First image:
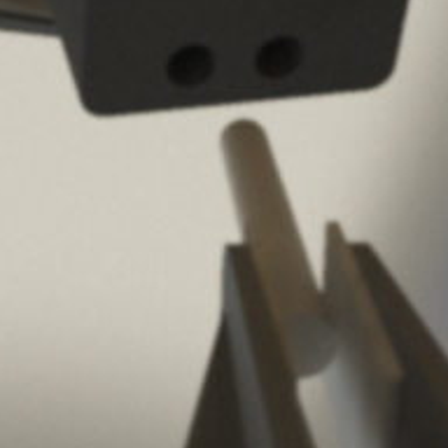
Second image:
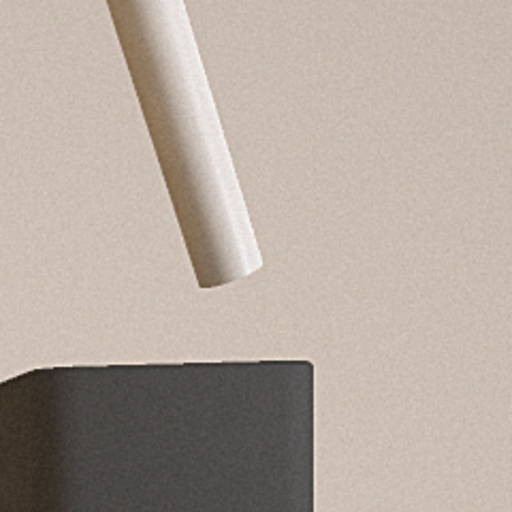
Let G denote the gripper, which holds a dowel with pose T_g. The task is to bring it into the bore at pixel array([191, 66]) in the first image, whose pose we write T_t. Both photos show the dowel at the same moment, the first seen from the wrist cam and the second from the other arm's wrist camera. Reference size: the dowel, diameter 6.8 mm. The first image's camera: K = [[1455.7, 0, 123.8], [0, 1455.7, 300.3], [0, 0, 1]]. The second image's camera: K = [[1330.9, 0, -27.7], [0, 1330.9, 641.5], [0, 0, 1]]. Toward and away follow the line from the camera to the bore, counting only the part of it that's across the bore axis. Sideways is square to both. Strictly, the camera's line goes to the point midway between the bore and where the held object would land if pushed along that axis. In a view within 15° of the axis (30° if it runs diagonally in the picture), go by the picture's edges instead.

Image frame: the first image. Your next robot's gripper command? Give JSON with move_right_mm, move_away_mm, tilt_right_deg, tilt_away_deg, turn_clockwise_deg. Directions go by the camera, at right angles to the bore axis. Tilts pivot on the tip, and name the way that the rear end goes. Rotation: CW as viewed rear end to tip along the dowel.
{"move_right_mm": -2.5, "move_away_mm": -7.5, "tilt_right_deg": 2, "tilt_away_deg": 25, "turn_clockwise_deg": 0}
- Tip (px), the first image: [243, 142]
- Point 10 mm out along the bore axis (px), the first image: [209, 110]
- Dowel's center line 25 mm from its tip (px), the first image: [260, 202]
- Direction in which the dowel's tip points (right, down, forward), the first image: [-0.01, -0.39, 0.92]
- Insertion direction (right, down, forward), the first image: [-0.21, -0.69, 0.69]
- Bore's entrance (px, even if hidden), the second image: [191, 373]
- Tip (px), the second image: [230, 274]
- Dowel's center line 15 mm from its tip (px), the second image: [185, 130]
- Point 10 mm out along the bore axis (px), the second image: [189, 269]
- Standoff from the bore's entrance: 10.1 mm
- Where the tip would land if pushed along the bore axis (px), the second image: [231, 374]
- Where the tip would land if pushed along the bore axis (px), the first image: [224, 97]
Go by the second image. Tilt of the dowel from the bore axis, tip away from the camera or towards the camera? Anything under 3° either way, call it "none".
Away
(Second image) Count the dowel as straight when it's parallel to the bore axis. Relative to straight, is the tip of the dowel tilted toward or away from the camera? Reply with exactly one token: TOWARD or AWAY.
AWAY
